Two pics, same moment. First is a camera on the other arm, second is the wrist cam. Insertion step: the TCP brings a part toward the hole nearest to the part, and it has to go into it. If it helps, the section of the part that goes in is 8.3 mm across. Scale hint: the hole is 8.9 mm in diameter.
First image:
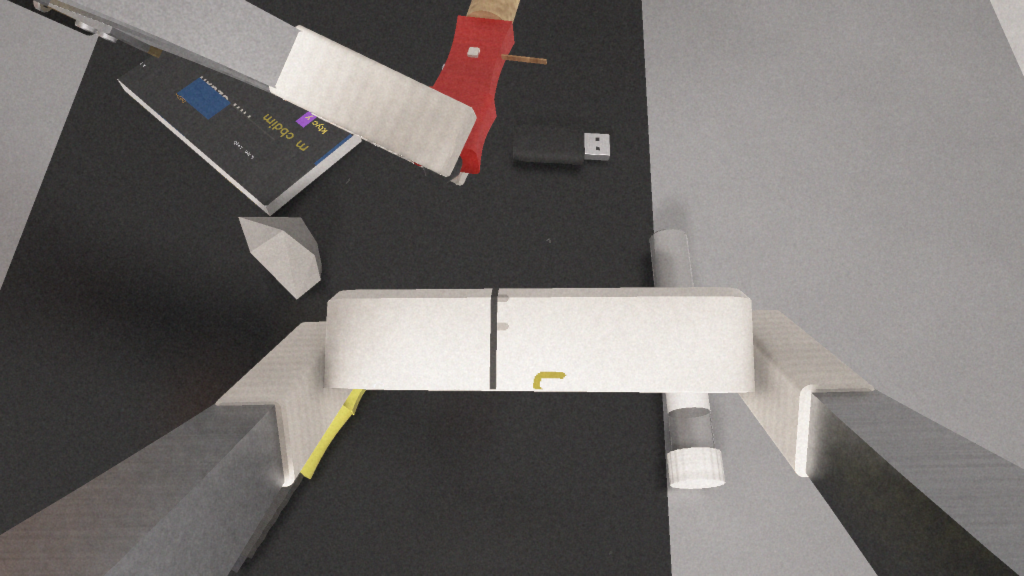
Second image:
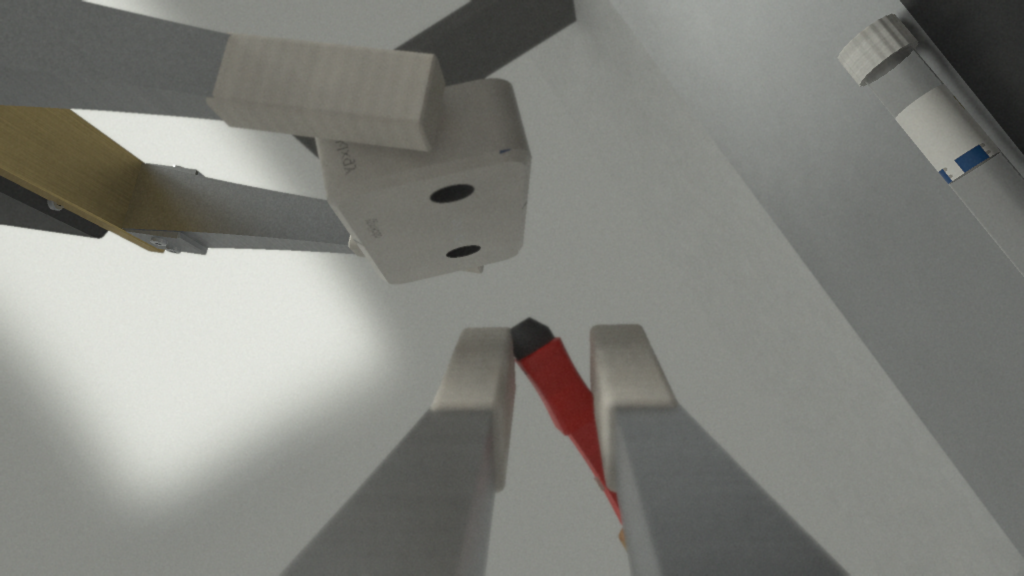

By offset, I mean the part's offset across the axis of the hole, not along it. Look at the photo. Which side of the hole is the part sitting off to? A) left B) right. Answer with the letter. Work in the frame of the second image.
B

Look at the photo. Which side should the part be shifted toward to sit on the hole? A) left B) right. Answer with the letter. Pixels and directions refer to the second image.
A

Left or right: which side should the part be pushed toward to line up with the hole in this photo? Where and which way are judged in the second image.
left

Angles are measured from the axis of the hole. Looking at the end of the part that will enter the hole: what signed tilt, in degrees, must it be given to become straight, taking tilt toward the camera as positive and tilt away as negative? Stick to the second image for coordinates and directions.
-12°

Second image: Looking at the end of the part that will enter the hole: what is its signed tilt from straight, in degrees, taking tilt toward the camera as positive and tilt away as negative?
12°

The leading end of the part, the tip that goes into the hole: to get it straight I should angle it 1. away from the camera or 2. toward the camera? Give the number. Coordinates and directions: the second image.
1

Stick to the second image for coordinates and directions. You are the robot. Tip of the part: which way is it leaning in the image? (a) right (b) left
b

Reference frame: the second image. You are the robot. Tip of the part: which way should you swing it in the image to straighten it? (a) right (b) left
a

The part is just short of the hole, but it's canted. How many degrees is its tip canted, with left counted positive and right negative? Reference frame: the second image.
+18°

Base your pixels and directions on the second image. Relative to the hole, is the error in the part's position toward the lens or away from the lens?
Away from the lens
